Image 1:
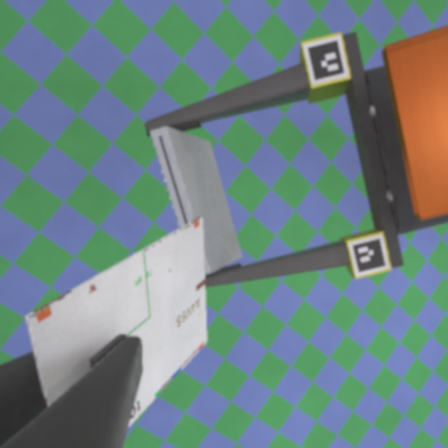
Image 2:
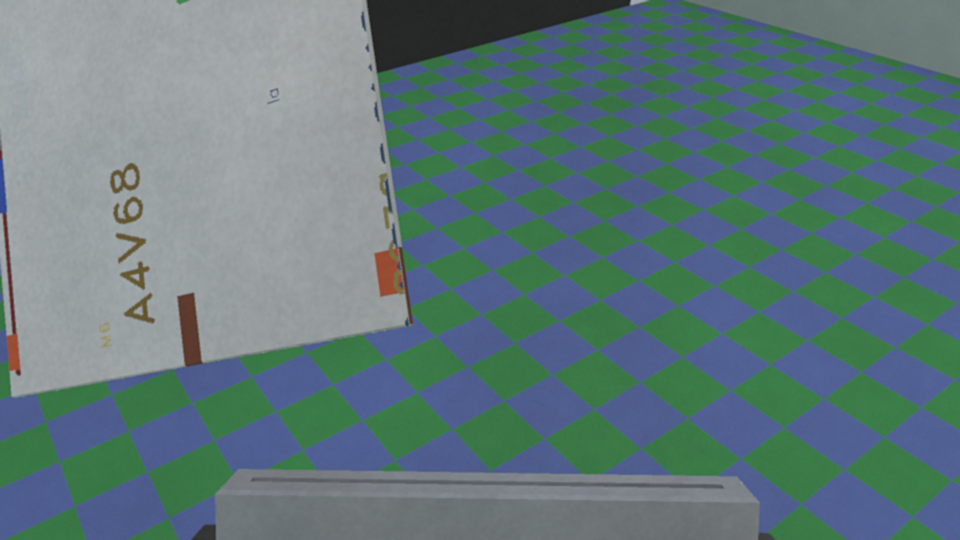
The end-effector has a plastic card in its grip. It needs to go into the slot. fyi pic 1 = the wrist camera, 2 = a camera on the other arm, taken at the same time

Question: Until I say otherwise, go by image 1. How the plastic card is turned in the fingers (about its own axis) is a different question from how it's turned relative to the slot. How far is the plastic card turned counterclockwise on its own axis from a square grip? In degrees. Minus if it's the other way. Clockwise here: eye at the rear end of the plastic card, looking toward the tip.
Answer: 0
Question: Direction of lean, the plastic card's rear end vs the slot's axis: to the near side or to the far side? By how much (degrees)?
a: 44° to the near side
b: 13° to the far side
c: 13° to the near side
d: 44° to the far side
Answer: b
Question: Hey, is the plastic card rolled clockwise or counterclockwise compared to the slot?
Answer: clockwise
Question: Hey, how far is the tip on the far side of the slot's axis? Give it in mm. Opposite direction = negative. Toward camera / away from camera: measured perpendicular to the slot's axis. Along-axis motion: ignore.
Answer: -4
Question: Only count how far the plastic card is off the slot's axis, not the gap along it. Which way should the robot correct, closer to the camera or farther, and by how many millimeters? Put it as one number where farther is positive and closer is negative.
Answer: +4 mm
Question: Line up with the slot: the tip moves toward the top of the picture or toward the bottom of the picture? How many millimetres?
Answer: up, 32 mm
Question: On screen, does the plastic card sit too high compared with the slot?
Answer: No
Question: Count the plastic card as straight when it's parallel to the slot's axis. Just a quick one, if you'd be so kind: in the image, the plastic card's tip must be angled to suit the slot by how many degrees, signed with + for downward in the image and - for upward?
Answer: +9°
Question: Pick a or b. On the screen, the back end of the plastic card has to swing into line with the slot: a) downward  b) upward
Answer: b
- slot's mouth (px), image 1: x=180, y=204
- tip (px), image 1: x=204, y=283
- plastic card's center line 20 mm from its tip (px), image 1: x=179, y=303
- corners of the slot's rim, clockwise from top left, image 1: x=159, y=139, x=162, y=138, x=201, y=266, x=198, y=266
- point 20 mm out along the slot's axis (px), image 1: x=161, y=205
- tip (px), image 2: x=189, y=366
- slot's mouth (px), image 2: x=486, y=482
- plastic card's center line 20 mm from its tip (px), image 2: x=170, y=186
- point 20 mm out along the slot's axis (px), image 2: x=488, y=311
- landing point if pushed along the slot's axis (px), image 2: x=193, y=495
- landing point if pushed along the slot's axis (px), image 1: x=214, y=277
